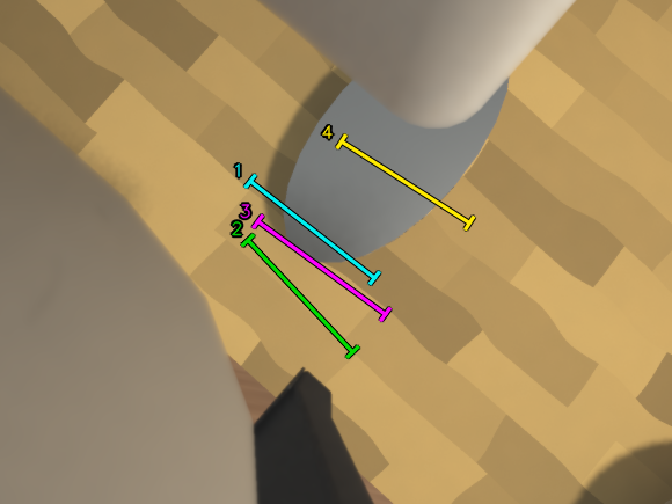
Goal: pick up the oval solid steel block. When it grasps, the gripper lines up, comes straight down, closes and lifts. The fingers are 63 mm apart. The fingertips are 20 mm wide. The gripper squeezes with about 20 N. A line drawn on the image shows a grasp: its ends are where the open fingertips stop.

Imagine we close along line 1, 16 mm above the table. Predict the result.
It slips out of the fingers as they lift.
